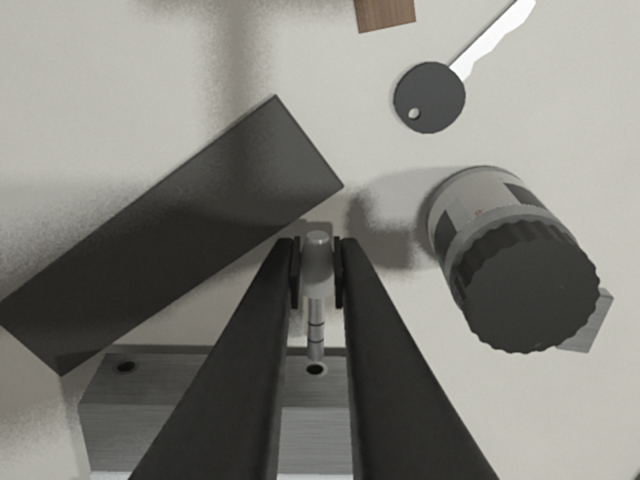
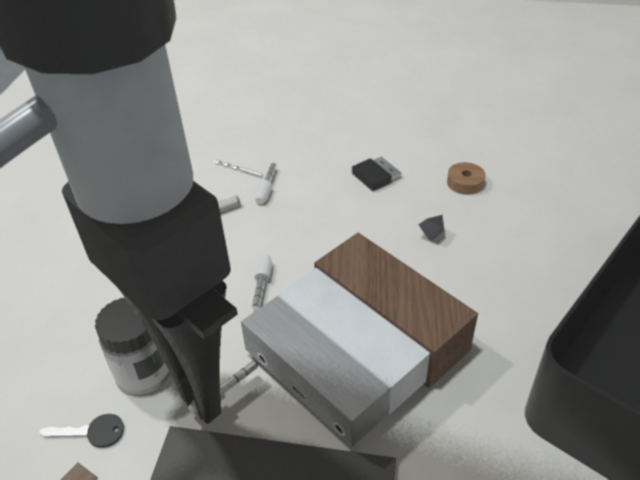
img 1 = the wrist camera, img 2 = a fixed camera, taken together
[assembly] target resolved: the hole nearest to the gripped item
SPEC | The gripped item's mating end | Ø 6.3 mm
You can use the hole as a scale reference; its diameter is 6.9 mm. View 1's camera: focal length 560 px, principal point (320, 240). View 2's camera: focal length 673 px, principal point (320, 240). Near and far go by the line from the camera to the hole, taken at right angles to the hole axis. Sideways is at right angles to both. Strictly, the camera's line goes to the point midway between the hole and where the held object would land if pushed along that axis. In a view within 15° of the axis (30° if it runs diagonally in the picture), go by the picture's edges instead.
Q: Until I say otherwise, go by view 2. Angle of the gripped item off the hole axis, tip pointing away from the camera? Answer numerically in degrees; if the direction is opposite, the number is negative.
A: 0.0
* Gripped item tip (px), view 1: (315, 357)
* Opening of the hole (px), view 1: (314, 369)
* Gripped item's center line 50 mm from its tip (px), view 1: (317, 240)
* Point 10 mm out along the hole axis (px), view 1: (315, 348)
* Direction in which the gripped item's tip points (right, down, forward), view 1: [-0.02, 0.90, 0.44]
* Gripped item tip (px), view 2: (255, 363)
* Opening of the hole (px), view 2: (262, 358)
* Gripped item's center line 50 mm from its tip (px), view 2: (194, 409)
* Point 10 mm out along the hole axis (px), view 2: (250, 367)
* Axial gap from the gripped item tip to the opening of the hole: 5.7 mm
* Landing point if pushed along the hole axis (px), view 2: (262, 358)
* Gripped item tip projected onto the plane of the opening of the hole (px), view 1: (314, 369)
